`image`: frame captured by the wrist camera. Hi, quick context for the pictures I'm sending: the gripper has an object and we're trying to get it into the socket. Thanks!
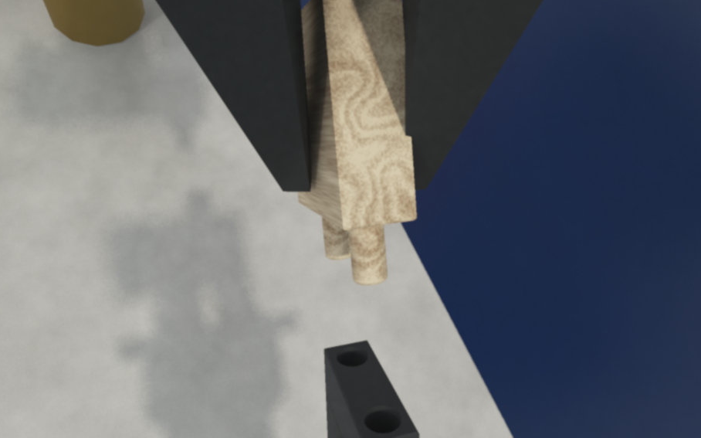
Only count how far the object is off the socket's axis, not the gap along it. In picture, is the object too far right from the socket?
No

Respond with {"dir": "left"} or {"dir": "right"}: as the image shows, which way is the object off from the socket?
{"dir": "left"}

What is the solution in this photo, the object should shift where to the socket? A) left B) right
B

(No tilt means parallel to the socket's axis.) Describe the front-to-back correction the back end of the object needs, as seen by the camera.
Leaning toward the camera

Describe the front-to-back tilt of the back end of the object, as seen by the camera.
Leaning away from the camera

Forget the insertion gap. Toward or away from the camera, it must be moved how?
Toward the camera

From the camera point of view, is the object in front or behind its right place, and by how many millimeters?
Behind, 5.2 mm

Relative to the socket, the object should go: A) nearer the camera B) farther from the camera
A

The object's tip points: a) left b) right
b
